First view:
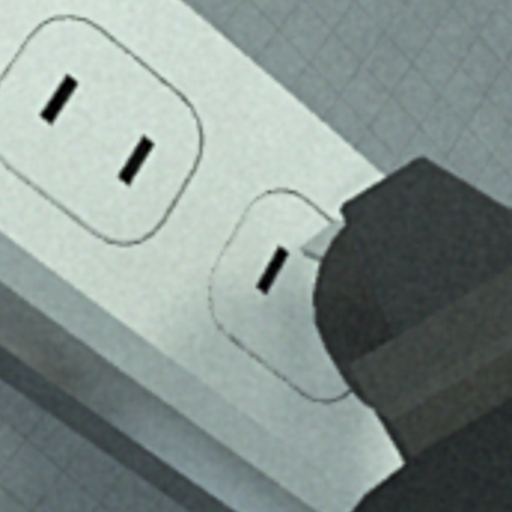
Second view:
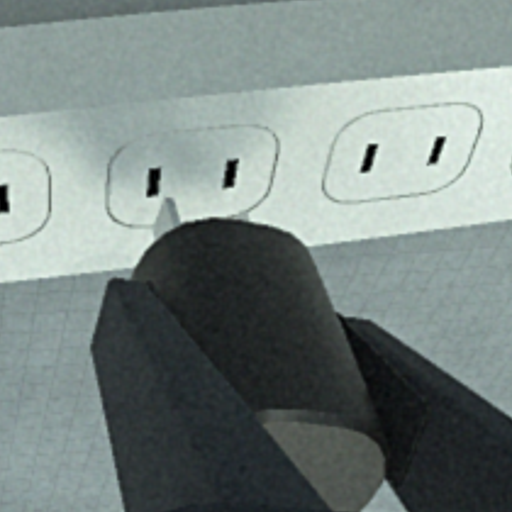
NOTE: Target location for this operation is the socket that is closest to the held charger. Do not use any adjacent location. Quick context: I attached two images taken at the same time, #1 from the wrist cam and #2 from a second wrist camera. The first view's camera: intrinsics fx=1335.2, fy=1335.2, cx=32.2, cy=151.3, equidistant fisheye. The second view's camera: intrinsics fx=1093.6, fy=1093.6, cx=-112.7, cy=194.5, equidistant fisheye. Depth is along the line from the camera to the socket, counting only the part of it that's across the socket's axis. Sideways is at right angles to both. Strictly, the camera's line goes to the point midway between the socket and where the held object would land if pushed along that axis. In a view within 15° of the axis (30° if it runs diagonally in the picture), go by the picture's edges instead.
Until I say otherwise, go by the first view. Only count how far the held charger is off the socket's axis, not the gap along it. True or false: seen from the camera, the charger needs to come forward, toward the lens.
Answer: True
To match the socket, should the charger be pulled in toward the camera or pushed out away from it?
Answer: Pulled in
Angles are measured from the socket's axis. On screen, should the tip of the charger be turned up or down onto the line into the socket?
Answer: down
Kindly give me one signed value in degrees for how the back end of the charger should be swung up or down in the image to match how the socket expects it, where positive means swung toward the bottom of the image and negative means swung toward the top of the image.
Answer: -14°
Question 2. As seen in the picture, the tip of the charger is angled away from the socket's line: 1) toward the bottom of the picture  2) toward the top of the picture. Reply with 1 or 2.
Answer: 2
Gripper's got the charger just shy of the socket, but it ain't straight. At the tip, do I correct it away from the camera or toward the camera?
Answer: Toward
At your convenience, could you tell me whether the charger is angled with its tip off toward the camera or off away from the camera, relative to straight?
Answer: Away
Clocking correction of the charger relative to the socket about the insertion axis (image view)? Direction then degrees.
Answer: CCW 17 deg
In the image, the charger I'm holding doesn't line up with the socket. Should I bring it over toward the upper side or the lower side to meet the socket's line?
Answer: lower
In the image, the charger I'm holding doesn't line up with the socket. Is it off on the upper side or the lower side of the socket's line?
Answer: upper
